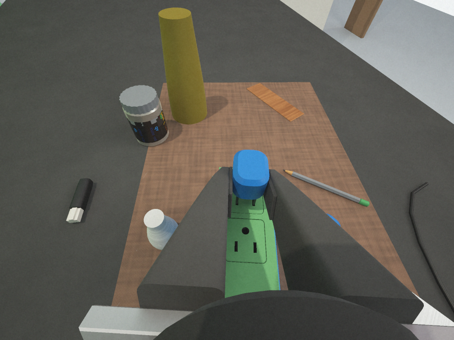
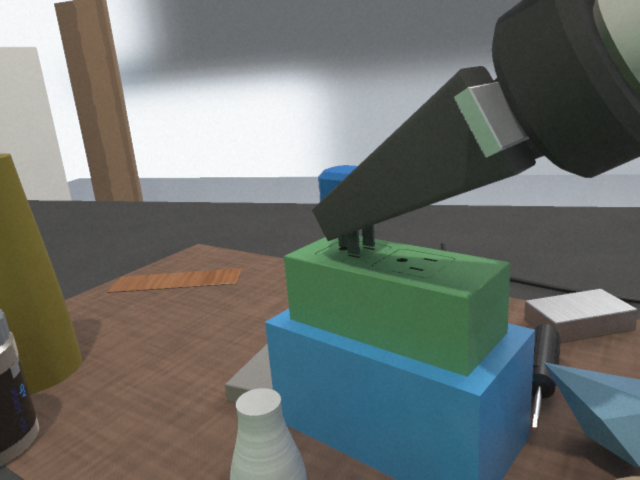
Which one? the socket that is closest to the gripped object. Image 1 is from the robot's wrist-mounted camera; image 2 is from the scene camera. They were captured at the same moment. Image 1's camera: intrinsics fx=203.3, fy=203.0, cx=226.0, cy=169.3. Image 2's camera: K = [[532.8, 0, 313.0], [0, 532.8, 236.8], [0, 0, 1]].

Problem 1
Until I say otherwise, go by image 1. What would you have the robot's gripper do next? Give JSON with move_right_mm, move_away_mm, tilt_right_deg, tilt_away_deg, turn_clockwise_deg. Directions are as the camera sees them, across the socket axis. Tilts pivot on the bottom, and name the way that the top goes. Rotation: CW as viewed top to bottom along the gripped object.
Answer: {"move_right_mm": 0.2, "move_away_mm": 0.1, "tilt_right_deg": 0, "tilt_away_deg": 0, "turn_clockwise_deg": 0}
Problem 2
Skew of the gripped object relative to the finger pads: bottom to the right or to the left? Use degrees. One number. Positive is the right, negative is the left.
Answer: 0
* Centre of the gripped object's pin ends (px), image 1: [245, 194]
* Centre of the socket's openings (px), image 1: [245, 195]
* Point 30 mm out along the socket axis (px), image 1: [249, 173]
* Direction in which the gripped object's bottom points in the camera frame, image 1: [-0.03, 0.58, 0.81]
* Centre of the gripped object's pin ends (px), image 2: [352, 248]
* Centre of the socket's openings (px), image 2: [353, 250]
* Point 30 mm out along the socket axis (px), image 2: [349, 191]
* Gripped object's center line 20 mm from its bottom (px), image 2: [350, 209]
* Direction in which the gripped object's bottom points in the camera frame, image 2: [0.08, 0.95, 0.31]
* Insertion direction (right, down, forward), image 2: [0.08, 0.95, 0.31]
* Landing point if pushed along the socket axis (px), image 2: [353, 250]
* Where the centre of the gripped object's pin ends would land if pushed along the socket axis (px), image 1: [244, 195]
